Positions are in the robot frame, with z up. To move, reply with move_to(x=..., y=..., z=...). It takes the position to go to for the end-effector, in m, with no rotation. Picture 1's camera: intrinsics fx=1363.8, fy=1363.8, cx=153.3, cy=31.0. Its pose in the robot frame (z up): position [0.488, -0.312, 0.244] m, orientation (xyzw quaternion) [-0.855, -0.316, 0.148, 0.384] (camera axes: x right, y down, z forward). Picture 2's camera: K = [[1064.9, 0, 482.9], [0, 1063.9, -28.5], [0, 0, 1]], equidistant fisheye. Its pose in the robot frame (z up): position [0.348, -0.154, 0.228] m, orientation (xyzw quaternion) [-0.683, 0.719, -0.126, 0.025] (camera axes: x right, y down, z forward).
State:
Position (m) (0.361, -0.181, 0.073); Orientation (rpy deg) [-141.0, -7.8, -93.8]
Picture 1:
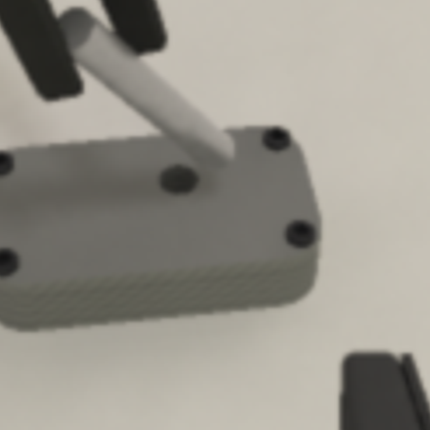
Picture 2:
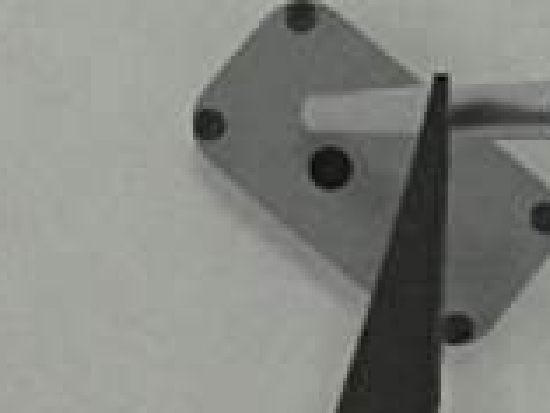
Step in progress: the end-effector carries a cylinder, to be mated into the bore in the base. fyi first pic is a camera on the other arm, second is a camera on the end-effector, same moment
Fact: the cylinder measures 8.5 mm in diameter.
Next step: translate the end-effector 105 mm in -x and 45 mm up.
move_to(x=0.256, y=-0.181, z=0.118)
